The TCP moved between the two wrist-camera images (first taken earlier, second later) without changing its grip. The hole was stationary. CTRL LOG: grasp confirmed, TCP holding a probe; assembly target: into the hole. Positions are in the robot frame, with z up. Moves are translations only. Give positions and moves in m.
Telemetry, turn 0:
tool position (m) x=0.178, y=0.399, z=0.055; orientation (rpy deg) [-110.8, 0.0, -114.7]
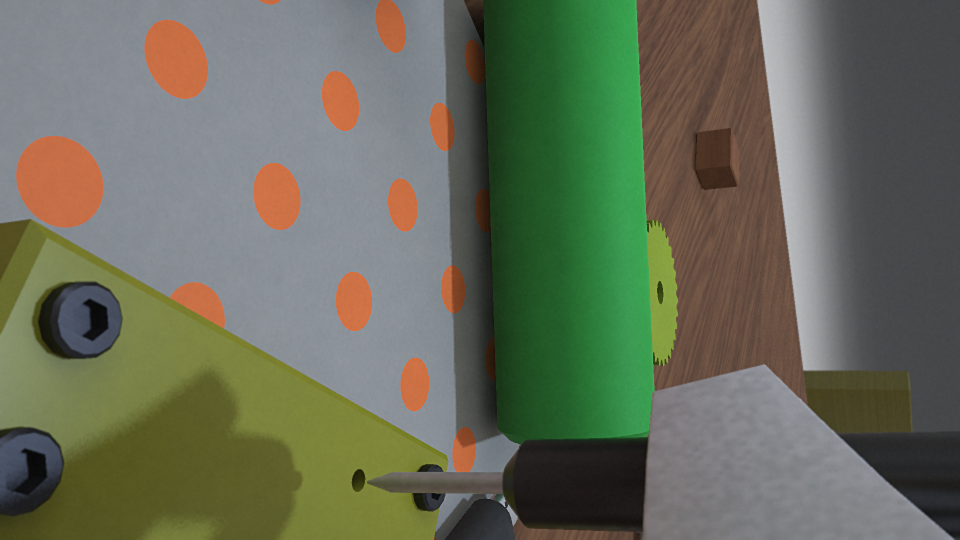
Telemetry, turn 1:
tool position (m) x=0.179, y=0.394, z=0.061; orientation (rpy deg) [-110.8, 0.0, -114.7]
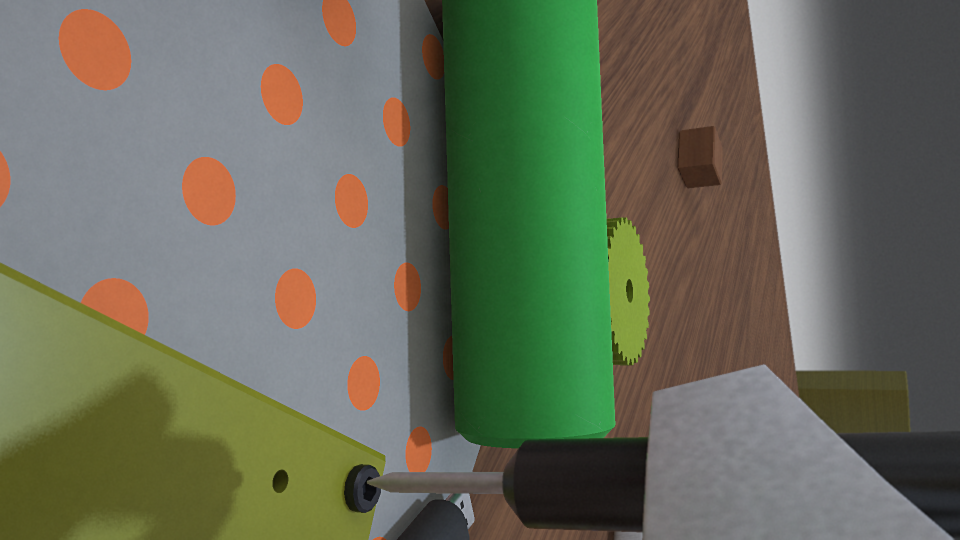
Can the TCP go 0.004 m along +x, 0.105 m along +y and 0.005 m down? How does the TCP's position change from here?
x=0.004, y=0.105, z=-0.005

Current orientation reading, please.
[-110.8, 0.0, -114.7]
